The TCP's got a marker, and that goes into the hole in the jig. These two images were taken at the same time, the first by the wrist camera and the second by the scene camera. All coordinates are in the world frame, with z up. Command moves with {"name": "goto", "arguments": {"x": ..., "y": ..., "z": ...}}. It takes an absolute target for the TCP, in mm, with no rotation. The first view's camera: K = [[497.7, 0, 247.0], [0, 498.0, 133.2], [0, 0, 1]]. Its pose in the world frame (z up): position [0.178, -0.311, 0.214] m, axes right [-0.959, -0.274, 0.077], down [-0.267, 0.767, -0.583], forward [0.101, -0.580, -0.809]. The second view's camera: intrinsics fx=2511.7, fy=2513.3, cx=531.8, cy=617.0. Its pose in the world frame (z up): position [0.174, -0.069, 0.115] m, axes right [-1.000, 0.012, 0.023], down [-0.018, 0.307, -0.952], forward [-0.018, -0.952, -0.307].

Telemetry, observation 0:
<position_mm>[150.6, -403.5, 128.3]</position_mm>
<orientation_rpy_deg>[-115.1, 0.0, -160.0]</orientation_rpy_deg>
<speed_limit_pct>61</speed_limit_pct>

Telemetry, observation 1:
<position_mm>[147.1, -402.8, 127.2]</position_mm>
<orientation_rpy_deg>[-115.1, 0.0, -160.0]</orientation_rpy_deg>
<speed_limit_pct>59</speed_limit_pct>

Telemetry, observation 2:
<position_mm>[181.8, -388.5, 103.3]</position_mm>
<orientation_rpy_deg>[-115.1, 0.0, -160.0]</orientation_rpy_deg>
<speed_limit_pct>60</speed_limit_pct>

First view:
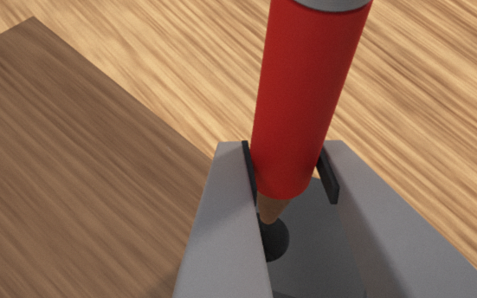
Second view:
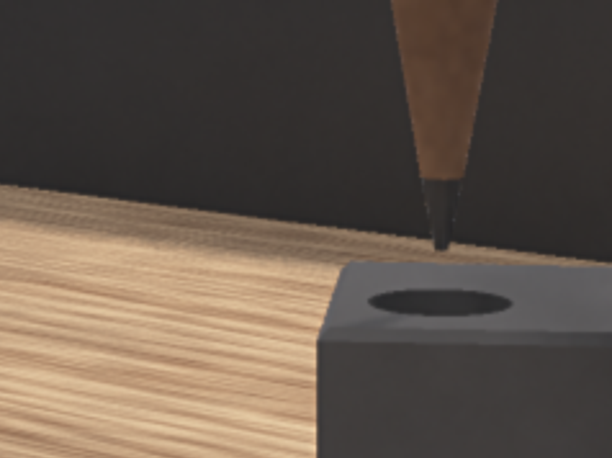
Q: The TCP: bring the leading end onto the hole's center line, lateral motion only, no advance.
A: {"name": "goto", "arguments": {"x": 181.9, "y": -388.7, "z": 103.3}}
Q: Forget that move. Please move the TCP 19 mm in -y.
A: {"name": "goto", "arguments": {"x": 181.8, "y": -407.5, "z": 103.3}}
